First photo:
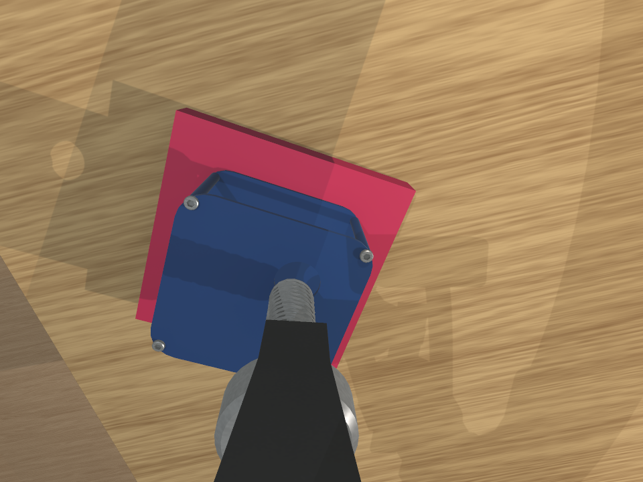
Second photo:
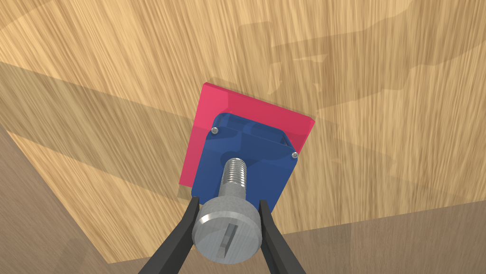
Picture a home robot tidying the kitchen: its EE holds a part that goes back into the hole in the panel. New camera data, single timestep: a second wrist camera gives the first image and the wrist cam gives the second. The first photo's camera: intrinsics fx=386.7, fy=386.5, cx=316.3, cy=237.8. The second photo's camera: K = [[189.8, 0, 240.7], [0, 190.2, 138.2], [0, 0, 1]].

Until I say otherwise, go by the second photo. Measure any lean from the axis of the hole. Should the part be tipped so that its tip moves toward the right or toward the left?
Its tip should move toward the left.

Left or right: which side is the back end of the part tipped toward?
Left

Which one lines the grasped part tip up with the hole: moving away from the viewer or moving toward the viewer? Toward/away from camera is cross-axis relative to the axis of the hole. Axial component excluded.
toward

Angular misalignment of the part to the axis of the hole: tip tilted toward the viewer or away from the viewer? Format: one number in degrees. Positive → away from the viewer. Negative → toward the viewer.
0.9
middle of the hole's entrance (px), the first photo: [297, 282]
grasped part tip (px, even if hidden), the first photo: [291, 297]
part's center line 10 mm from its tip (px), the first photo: [291, 309]
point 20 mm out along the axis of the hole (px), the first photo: [296, 306]
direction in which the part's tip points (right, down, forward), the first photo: [-0.05, -0.35, 0.94]
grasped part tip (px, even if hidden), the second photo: [235, 166]
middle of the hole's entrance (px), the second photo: [231, 161]
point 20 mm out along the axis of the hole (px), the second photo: [230, 173]
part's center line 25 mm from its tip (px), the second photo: [233, 183]
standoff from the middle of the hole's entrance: 0.60 cm
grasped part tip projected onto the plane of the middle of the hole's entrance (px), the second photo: [235, 163]
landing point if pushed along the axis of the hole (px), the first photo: [292, 290]

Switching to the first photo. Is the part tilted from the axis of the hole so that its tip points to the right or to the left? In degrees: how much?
1.0 degrees left

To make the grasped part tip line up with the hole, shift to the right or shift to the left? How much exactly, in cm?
0.22 cm right
